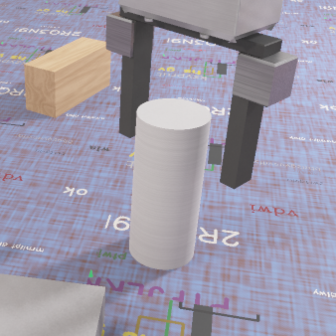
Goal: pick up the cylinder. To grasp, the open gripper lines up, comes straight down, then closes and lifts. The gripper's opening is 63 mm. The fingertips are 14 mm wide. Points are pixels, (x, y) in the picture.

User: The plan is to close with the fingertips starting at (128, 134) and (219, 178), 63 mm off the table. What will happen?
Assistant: It's held firmly, and lifts cleanly.
